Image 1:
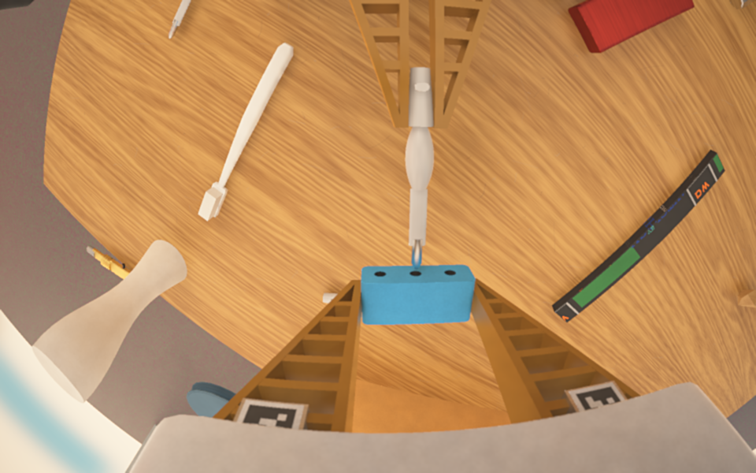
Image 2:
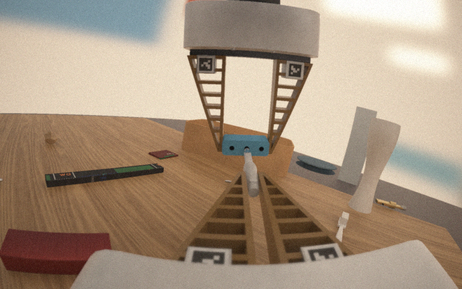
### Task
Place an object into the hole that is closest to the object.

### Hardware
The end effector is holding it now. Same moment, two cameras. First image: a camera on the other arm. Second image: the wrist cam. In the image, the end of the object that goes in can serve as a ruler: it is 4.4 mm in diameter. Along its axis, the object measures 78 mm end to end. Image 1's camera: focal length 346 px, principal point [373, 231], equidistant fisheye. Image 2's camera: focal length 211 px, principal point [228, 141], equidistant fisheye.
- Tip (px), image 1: [416, 268]
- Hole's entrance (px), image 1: [415, 273]
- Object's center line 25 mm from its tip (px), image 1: [418, 209]
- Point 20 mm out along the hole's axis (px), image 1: [417, 227]
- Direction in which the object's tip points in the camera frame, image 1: [0.01, 0.94, 0.34]
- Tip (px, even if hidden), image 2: [246, 149]
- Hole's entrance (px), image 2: [246, 148]
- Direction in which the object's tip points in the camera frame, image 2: [0.02, -0.32, 0.95]
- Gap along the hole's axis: 3 mm
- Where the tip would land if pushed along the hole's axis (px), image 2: [246, 148]
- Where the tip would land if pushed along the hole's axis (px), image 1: [415, 273]
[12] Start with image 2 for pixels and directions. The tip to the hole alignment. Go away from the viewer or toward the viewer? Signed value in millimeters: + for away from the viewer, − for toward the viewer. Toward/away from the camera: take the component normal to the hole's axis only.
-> 0
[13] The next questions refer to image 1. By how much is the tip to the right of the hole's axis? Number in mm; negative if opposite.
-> 0
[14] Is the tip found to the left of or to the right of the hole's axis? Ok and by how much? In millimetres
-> 0 mm
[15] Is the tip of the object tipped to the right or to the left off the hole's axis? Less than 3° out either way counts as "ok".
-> ok
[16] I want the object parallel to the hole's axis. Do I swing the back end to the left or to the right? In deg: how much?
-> 0°
